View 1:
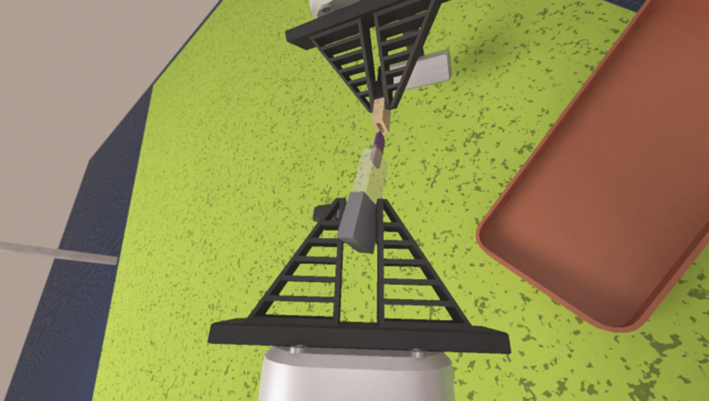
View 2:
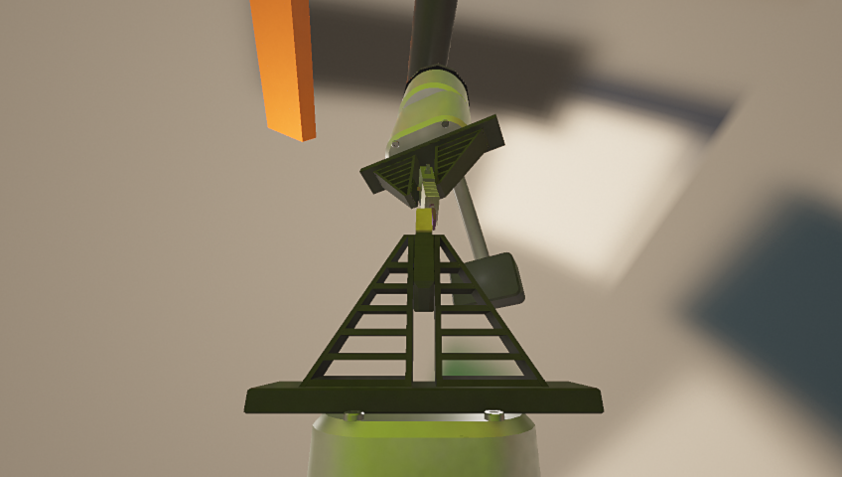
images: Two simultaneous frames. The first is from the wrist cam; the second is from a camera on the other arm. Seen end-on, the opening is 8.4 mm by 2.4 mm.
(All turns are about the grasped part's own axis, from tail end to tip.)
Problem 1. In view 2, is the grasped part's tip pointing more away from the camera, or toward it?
Toward
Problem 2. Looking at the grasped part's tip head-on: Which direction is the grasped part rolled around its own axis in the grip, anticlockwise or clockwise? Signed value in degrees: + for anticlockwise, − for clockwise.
-27
